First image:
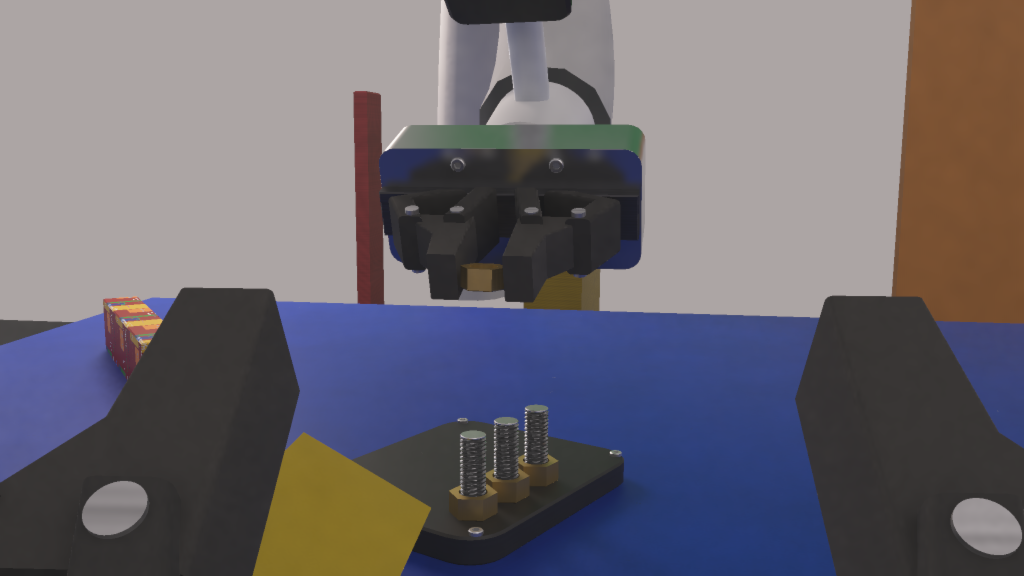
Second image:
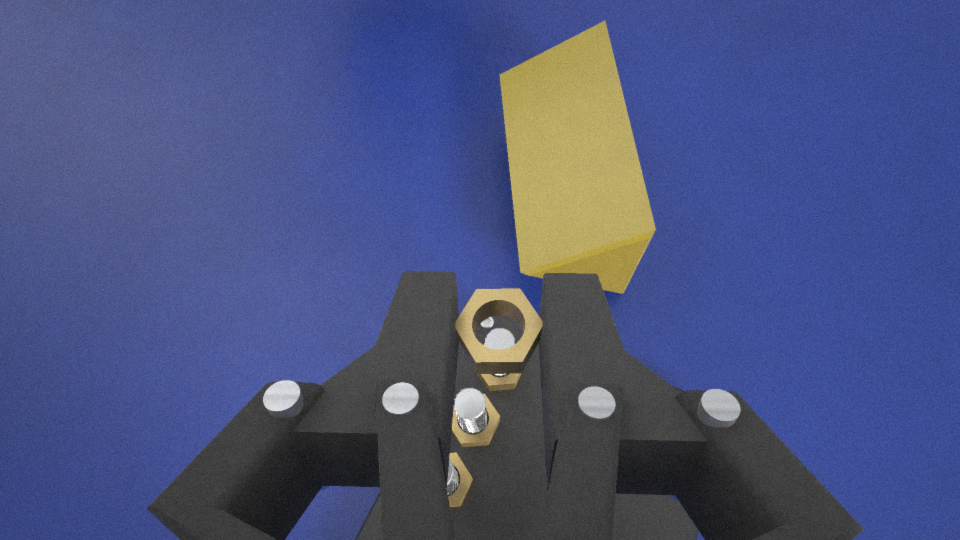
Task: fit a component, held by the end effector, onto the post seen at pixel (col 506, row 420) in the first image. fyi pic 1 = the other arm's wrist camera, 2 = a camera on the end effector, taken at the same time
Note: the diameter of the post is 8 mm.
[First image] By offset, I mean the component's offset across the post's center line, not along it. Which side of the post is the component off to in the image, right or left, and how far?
Left, 7.3 mm
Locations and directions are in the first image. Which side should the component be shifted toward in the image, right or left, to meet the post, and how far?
Right, 7.3 mm
